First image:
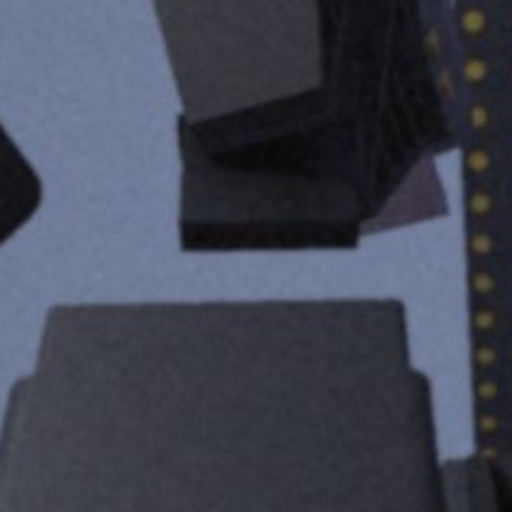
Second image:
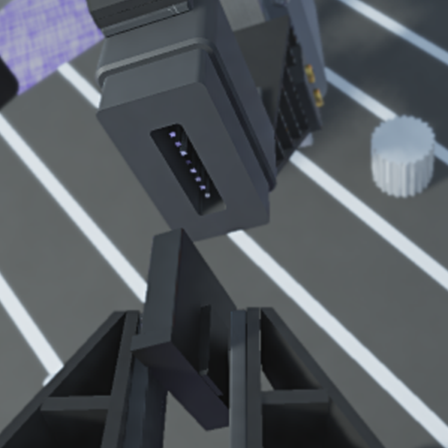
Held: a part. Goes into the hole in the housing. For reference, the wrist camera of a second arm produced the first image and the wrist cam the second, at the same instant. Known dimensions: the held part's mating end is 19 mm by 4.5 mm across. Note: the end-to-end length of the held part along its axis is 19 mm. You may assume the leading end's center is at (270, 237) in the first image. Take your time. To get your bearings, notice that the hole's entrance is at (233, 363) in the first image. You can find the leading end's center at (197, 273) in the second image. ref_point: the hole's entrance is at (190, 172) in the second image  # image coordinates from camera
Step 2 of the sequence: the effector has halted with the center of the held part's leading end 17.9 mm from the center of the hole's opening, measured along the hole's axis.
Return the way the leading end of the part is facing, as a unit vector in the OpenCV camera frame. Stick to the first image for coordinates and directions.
[0.07, 0.71, -0.70]

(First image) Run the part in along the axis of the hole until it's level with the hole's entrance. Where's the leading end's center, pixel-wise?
(266, 368)

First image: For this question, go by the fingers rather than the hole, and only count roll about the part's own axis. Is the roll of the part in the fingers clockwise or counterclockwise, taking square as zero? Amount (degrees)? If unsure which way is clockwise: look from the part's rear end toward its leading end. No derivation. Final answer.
20° counterclockwise

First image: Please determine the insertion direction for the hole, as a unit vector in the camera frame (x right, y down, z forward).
[0.03, 0.72, -0.69]

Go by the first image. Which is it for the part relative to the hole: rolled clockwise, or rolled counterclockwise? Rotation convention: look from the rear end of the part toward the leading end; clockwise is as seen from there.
counterclockwise

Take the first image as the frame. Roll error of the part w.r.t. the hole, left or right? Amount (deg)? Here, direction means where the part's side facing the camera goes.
2° right

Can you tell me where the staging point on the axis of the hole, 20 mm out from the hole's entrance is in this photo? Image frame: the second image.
(182, 273)

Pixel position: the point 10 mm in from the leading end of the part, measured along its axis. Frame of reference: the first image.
(268, 177)

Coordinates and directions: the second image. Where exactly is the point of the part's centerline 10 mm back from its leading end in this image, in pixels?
(193, 331)

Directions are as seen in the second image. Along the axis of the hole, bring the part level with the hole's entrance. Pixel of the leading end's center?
(202, 184)

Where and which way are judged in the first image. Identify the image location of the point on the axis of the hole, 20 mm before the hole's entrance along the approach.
(241, 218)

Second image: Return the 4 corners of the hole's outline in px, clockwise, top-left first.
(147, 131), (180, 122), (227, 209), (199, 216)

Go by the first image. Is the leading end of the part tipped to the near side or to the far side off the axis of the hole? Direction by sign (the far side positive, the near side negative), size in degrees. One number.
-1

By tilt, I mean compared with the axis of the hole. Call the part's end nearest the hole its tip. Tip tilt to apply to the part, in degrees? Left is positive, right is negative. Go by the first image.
+2°

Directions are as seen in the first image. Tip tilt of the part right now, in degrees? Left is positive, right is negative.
-2°

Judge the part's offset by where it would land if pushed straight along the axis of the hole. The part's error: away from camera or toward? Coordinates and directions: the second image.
Away from the camera.

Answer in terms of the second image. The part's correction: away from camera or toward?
Toward the camera.

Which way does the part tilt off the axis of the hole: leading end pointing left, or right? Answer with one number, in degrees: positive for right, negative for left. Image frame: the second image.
0
